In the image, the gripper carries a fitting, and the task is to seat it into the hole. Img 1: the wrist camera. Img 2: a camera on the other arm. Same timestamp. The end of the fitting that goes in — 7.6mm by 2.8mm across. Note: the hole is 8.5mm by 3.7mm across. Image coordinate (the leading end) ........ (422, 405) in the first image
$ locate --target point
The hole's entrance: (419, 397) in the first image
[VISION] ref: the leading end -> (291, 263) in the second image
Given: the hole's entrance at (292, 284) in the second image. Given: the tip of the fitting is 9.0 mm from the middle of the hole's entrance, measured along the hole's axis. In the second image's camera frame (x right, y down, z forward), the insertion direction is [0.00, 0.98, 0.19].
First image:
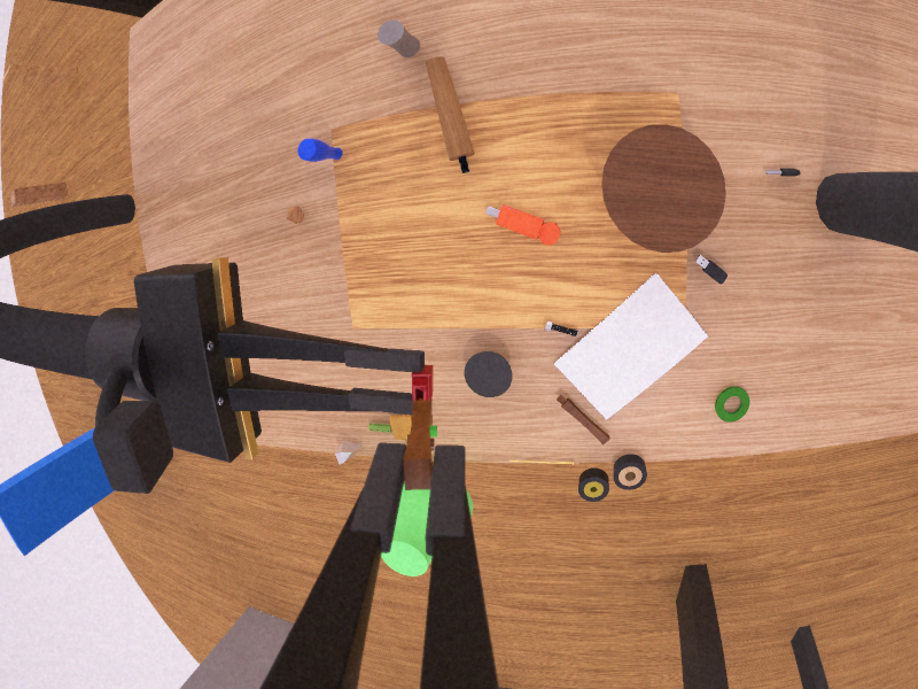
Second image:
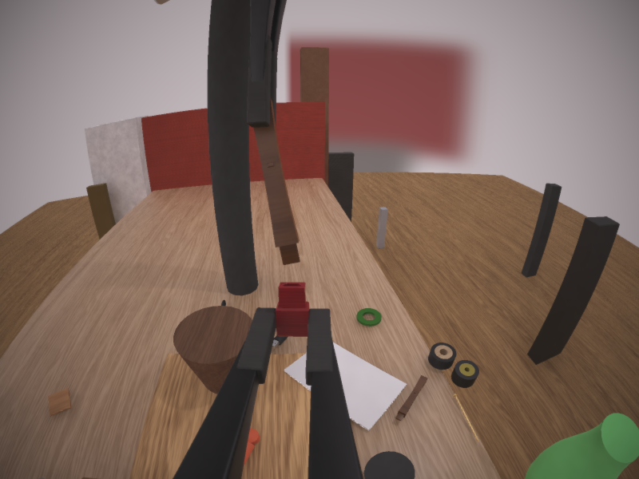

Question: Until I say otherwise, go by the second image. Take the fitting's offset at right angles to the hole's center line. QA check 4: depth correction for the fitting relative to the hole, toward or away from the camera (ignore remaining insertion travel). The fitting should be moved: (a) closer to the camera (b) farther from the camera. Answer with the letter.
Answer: a
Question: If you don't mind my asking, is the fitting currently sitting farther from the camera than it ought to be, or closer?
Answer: farther
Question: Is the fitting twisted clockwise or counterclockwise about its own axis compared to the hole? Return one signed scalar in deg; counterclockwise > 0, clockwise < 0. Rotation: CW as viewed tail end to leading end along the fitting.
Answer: 1.5
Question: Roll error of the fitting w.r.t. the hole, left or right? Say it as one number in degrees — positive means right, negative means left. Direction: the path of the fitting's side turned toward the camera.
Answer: 1.5
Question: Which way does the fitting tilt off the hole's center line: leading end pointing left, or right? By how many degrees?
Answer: right, 10.7°
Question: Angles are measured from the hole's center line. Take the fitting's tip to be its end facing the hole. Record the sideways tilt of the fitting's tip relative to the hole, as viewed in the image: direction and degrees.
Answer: Right, 10.7°
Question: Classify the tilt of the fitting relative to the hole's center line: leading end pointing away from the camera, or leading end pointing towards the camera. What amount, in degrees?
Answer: towards, 5.2°
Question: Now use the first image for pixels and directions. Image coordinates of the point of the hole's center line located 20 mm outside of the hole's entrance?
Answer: (415, 417)
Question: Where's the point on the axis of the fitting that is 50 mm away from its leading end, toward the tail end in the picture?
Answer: (420, 445)
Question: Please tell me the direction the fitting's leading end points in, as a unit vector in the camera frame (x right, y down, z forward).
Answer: [-0.06, -0.13, 0.99]
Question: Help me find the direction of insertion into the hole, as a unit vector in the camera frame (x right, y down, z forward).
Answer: [0.01, -0.32, 0.95]
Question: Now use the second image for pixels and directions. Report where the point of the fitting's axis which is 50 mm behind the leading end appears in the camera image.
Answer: (269, 150)
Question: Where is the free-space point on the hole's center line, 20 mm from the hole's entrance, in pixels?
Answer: (291, 239)
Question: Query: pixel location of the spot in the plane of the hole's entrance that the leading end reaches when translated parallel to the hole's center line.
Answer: (292, 282)
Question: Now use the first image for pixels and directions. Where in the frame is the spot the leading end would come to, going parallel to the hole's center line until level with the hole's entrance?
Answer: (424, 397)
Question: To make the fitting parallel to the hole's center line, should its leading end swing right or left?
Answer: right
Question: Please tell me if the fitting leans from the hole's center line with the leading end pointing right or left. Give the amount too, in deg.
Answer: left, 1.7°
